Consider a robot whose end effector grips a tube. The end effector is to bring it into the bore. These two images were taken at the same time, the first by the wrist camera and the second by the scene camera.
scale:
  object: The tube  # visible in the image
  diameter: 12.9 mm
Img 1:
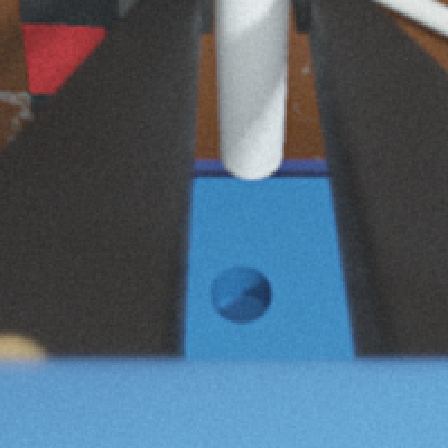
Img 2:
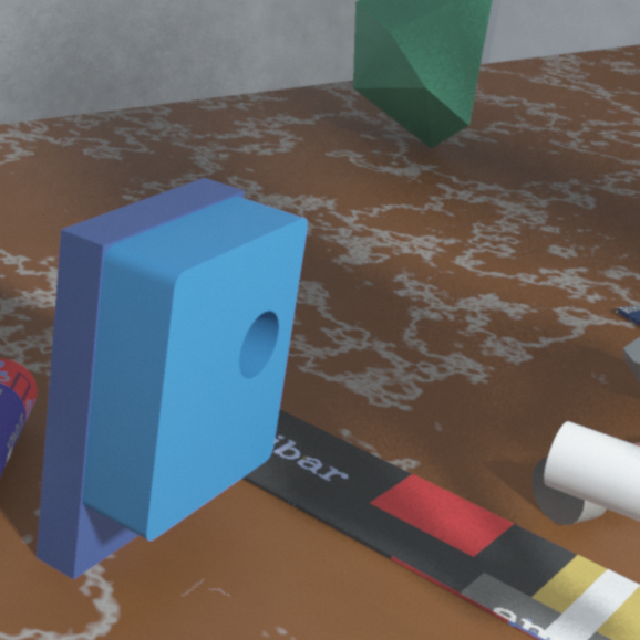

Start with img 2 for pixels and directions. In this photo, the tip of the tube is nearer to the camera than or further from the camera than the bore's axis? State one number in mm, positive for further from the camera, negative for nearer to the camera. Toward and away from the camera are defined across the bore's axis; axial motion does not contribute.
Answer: -2.8
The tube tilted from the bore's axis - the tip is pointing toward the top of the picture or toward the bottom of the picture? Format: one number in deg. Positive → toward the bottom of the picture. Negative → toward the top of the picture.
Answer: 2
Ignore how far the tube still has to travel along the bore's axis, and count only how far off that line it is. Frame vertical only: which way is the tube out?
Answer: Toward the top
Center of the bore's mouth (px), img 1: (241,293)
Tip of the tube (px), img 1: (251,152)
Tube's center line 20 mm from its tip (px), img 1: (251,93)
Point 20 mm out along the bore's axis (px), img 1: (242,254)
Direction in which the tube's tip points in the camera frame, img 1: [0.01, 0.69, 0.73]
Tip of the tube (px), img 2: (557,453)
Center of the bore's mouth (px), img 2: (259,344)
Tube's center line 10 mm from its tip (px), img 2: (611,473)
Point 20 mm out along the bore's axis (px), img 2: (337,376)
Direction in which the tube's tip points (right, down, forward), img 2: [-0.77, -0.26, 0.58]
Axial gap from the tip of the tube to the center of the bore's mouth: 67.8 mm
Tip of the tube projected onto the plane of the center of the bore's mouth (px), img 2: (257,334)
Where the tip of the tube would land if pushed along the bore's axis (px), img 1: (246,305)
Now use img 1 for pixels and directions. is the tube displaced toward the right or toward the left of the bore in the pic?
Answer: toward the right
